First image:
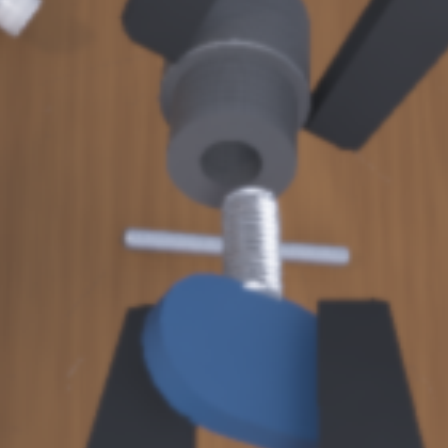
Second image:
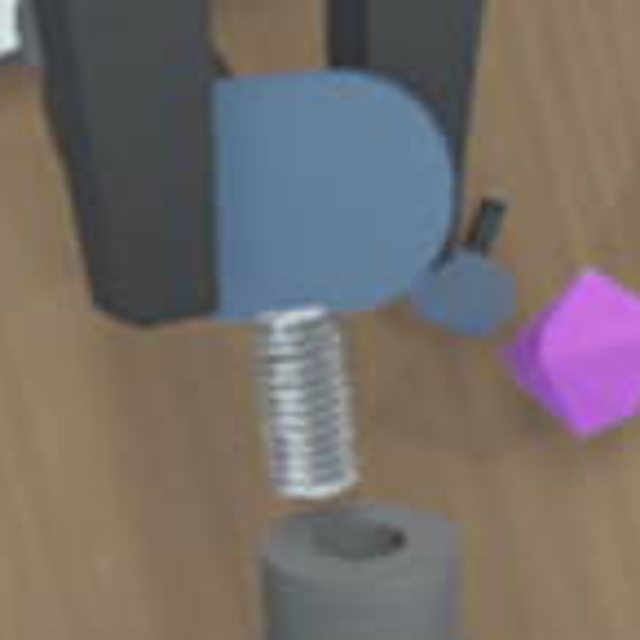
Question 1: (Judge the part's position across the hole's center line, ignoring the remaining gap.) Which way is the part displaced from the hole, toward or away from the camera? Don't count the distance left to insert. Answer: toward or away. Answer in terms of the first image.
away
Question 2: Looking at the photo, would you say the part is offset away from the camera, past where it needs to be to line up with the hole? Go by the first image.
Yes
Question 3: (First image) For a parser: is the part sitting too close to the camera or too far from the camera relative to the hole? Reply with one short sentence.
It is too far from the camera.
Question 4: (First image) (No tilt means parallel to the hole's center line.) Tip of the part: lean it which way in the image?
Right
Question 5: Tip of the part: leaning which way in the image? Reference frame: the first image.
Left
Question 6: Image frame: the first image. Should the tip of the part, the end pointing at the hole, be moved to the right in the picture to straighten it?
Yes
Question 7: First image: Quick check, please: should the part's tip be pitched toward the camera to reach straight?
No
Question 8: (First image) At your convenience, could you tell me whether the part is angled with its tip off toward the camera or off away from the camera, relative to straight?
Toward
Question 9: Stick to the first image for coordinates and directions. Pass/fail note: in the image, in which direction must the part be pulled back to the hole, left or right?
Left
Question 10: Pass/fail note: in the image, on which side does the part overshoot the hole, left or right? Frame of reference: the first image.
Right
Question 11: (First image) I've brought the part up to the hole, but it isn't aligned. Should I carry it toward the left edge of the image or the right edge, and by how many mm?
The left edge, 2.1 mm
